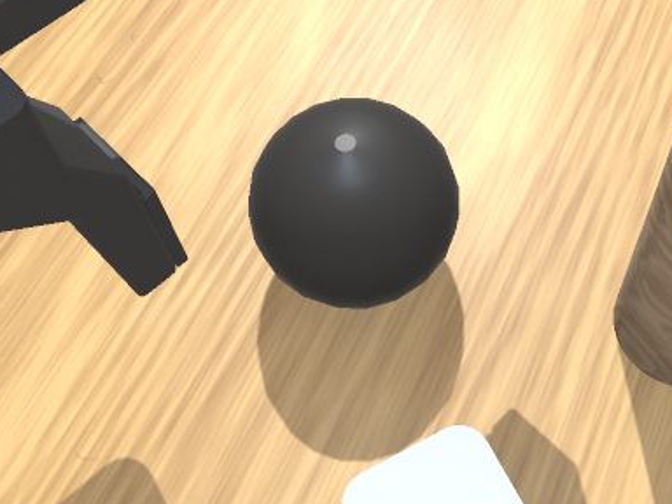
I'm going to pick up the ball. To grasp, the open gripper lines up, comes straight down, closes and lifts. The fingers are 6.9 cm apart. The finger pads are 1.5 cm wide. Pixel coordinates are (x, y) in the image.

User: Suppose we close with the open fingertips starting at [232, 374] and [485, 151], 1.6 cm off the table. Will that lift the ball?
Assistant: Yes
